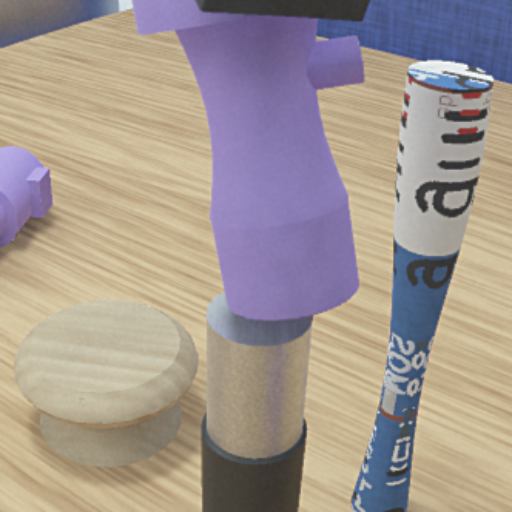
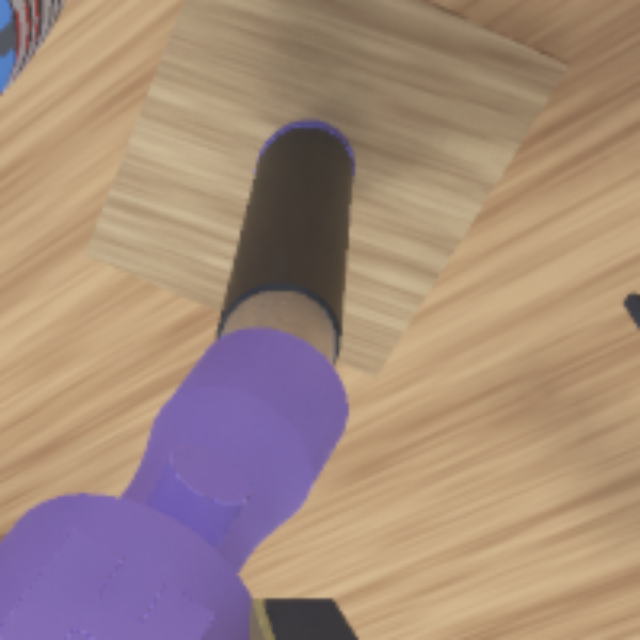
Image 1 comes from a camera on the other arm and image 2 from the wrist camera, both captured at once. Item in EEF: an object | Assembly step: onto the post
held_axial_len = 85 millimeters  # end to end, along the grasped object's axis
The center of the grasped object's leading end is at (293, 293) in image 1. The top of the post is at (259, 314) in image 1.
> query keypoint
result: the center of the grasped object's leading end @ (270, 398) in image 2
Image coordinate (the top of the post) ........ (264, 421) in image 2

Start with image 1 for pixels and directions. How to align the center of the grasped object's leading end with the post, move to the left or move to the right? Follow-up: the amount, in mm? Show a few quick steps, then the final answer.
Leading end at (293, 293), post at (259, 314)
Gap along the axis ≈ 3.3 mm
Pushed straight on, it lands at (291, 310)
Its miss has a component of 31.8 px to the right
Scale that way ≈ 5.99 px/mm
Offset = 31.8 / 5.99 = 5.3 mm
Final answer: 5.3 mm left

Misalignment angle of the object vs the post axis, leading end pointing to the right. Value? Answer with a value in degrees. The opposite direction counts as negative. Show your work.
Leading end at (293, 293)
30 mm back along its center line: (263, 115)
If it were straight, that would be at (304, 124)
The difference has a component of 41.0 px to the left
At about 6.58 px/mm, that's 41.0 / 6.58 = 6.2 mm
Its back end leans asin(6.2 / 30) = 12° that way, so its leading end points to the right
Final answer: +12

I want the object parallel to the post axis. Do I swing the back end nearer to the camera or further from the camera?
nearer

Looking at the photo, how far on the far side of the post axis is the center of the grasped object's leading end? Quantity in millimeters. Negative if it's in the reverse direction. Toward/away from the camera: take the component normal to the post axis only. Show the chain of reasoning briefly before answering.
Image 1: leading end at (293, 293), post at (259, 314)
Image 2: leading end at (270, 398), post at (264, 421)
Let g be the gap along the axis, d the offset away from image 1's camera, and s the offset to the right in image 1
s ≈ 5.3 mm
In image 1 it looks 3.6 mm out along the axis: 0.82 g + 0.58 d - 0.01 s = 3.6
In image 2 it looks 0.2 mm across the axis (right is positive): -0.94 d + 0.34 s = 0.2
Solving: g = 3.2 mm, d = 1.7 mm
Final answer: +1.7
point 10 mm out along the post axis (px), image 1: (262, 262)
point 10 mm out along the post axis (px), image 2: (259, 457)
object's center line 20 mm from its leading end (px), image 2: (214, 481)
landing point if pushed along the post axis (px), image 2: (271, 387)
